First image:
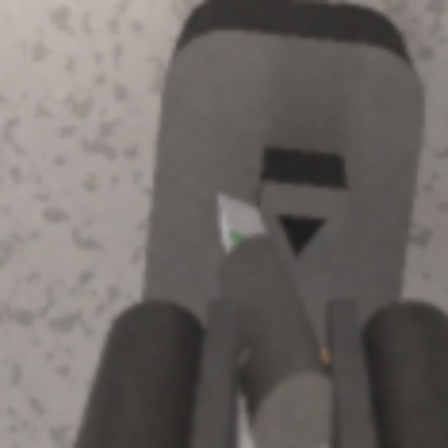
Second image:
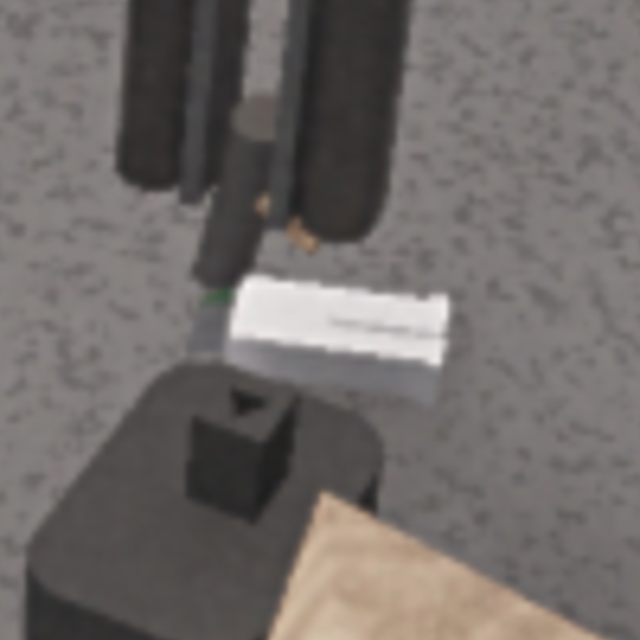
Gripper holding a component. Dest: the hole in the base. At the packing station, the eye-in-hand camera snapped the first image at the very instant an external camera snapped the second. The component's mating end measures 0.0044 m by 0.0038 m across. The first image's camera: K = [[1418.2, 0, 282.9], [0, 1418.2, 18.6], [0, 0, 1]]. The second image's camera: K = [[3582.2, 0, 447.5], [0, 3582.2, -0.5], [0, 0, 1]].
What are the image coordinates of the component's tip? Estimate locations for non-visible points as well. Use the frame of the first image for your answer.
(232, 210)
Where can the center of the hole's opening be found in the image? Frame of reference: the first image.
(300, 230)
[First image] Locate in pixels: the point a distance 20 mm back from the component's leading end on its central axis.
(261, 305)
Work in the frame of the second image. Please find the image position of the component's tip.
(200, 345)
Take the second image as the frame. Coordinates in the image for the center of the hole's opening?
(246, 402)
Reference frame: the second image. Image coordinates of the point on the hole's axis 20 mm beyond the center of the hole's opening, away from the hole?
(260, 266)
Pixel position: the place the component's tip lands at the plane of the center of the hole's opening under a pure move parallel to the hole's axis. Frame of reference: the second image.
(198, 367)
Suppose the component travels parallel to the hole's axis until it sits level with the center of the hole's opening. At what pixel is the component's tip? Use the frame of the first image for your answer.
(233, 200)
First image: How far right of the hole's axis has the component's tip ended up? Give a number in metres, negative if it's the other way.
-0.007
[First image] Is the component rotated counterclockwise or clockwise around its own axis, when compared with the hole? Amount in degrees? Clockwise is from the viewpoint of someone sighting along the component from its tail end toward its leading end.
19 deg clockwise
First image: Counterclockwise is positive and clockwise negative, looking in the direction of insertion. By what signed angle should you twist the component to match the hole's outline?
+19°
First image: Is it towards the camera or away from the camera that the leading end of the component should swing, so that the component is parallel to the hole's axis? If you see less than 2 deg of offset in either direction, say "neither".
away
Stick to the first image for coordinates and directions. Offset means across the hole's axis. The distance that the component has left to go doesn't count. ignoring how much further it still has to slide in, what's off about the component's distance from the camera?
it's too close
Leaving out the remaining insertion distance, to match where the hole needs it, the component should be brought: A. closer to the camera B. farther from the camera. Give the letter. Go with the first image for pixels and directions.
B
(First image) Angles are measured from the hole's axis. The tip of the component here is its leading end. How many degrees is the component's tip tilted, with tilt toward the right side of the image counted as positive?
-9°
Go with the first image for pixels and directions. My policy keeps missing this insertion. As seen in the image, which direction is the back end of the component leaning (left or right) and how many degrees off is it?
Right, 9 degrees
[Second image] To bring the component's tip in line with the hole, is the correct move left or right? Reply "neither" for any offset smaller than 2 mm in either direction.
right
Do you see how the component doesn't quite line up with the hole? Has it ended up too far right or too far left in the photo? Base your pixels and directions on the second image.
It's ended up too far left.
